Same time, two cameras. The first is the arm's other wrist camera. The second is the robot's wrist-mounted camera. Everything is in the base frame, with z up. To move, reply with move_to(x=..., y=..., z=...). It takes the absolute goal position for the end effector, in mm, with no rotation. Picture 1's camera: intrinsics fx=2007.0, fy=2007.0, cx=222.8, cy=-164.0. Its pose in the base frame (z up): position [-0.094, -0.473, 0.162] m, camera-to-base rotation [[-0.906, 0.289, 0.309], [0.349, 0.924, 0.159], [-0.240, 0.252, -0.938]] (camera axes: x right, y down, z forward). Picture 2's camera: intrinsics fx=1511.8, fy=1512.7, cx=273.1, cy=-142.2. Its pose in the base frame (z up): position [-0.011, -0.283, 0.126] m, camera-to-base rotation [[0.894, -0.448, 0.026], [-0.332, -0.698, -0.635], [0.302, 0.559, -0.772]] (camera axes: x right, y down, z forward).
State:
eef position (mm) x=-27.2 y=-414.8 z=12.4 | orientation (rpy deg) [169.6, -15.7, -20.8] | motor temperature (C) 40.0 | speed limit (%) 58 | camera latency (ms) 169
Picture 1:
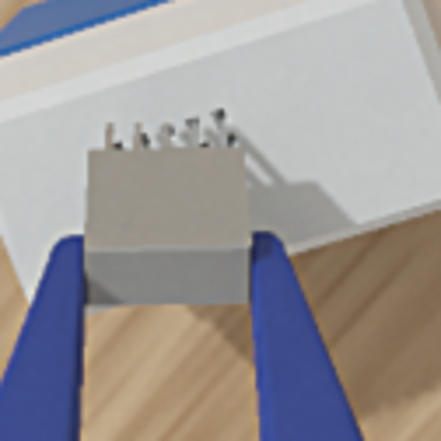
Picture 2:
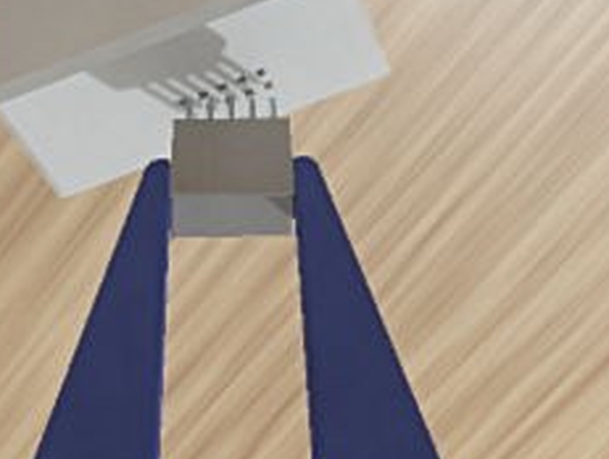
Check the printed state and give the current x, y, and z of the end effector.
x=-27.2 y=-414.8 z=12.4
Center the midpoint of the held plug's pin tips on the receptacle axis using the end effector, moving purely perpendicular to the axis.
move_to(x=-27.2, y=-413.4, z=12.4)
